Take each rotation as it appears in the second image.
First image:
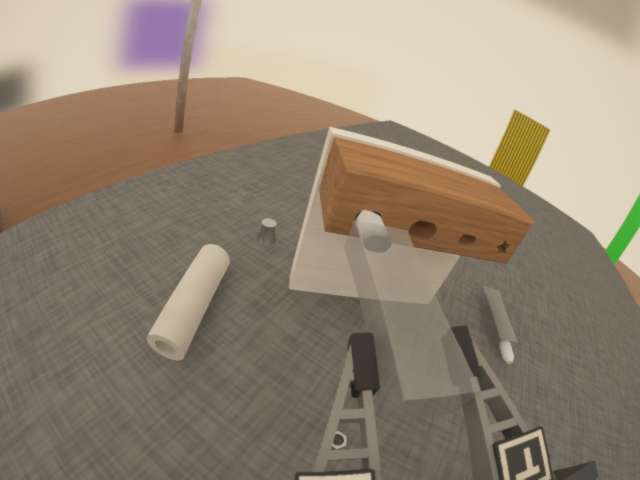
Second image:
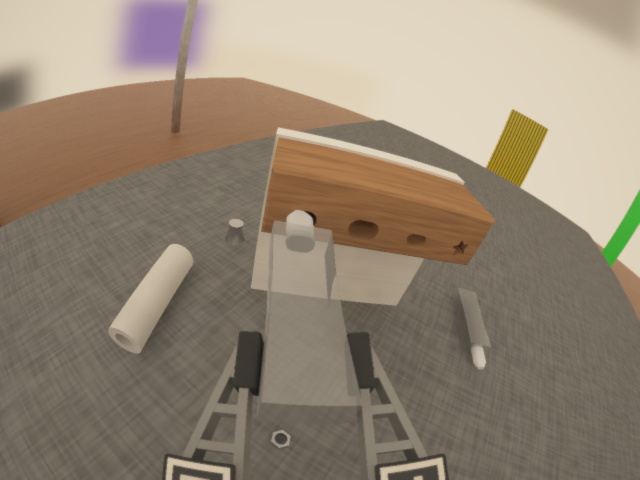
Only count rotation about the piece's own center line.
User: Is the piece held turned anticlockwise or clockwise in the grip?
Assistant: clockwise
